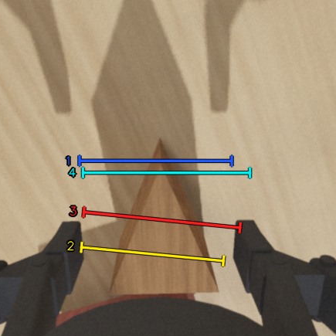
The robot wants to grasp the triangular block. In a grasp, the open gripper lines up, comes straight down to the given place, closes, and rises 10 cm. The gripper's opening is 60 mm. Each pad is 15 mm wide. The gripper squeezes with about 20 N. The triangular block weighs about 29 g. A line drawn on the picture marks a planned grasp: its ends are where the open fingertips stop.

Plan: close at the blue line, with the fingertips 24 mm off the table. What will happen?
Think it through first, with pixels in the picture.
Open fingertips: [79, 160] and [231, 160]
Way in: clear.
The fingers overlap it by 19 mm from their tips.
Width at the pads: 8 mm
Once gripped, the pads press on it about 20° from head-on.
Weight: about 29 g
Center of mass: [162, 227], 29 mm horizontally from the middle of where it's gripped
The pads can hold that.
Answer: It's held firmly, and lifts cleanly.
